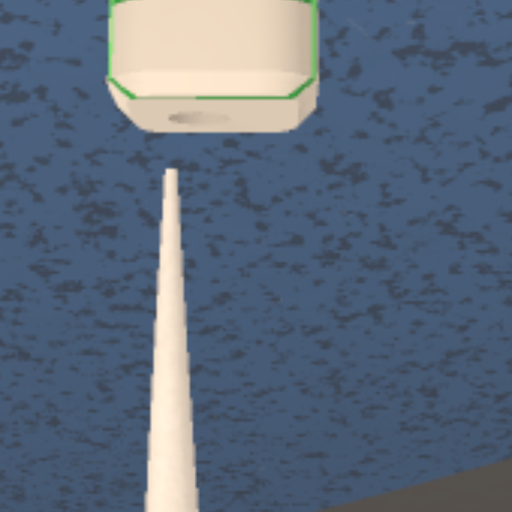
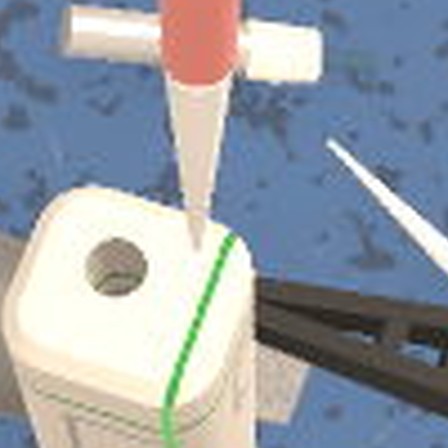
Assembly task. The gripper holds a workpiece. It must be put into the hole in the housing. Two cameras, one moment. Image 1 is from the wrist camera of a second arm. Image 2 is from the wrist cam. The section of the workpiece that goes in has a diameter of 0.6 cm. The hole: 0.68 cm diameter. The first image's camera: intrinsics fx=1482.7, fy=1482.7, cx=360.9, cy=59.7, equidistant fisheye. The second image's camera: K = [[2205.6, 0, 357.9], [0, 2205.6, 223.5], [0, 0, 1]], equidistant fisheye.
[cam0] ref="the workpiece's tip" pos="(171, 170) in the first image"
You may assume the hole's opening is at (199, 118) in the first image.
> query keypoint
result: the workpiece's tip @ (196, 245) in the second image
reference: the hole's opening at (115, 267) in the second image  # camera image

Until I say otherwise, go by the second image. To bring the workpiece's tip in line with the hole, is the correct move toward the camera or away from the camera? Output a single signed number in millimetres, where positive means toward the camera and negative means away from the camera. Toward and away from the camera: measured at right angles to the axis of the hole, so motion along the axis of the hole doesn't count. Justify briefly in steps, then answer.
The second image: leading end at (196, 245), hole at (115, 267)
The first image: leading end at (171, 170), hole at (199, 118)
Let g be the gap along the axis, d the offset away from the second image's camera, and s the offset to the right in the second image
s ≈ 8.6 mm
In the second image it looks 0.8 mm out along the axis: 0.39 g + 0.92 d - 0.04 s = 0.8
In the first image it looks 5.2 mm out along the axis: 0.98 g + 0.1 d - 0.17 s = 5.2
Solving: g = 7.0 mm, d = -1.7 mm
Final answer: -1.7
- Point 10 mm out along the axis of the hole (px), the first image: (198, 210)
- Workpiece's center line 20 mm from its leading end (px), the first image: (170, 367)
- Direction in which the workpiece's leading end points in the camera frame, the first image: [-0.02, -0.96, 0.27]
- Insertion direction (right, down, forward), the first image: [-0.02, -0.97, 0.24]
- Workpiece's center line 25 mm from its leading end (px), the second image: (197, 143)
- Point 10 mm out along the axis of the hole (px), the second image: (109, 229)
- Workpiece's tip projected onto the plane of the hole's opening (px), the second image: (198, 272)
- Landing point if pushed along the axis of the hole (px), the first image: (171, 101)
